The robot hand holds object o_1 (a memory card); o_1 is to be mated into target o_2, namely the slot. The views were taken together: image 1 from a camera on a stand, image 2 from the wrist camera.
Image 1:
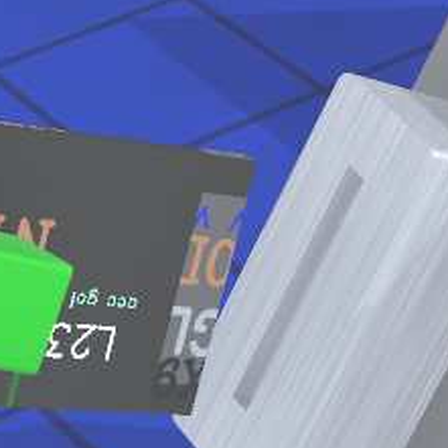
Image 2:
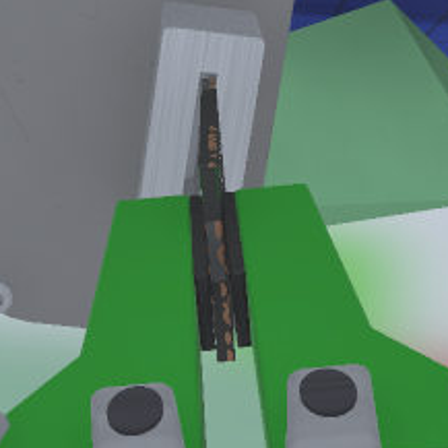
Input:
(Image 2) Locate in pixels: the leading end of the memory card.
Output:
(215, 154)
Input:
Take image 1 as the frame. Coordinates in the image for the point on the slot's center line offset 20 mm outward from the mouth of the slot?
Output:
(120, 253)
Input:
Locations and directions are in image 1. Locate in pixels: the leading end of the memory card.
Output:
(218, 285)
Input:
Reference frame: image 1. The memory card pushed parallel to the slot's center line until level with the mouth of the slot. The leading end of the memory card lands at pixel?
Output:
(276, 297)
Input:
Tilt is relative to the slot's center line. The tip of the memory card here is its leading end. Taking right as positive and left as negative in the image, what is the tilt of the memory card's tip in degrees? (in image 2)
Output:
3°
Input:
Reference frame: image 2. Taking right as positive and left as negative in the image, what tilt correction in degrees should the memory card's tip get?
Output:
-3°
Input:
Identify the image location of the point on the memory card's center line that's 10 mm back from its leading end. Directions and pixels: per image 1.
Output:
(130, 277)
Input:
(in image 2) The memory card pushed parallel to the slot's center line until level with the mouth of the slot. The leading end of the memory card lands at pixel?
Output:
(212, 134)
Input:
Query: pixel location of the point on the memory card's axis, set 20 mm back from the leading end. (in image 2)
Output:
(216, 216)
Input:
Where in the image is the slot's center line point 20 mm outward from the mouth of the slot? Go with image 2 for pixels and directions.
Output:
(204, 212)
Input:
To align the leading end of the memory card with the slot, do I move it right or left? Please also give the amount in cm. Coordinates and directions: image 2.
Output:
0.25 cm left
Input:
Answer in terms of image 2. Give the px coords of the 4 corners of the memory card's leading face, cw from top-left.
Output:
(201, 78), (215, 77), (229, 229), (215, 230)
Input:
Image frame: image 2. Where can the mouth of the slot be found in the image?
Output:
(198, 145)
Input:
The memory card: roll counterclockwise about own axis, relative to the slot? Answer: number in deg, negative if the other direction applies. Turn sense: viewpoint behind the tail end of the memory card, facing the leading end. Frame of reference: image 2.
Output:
13
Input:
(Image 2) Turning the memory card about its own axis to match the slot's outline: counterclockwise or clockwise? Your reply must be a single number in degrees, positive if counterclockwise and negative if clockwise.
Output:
-13
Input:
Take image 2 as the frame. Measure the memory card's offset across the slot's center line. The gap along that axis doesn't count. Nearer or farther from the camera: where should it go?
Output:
farther
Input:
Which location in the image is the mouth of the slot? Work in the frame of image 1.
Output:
(296, 289)
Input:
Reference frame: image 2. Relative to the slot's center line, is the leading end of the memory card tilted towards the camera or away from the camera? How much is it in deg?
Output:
4° away
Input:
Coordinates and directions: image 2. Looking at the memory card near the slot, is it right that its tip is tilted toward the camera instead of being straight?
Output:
No
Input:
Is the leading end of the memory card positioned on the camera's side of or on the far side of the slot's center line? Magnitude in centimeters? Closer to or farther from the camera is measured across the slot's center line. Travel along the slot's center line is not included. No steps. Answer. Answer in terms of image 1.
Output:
0.27 cm to the far side
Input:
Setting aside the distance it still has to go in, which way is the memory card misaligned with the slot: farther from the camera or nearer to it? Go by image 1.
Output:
Farther
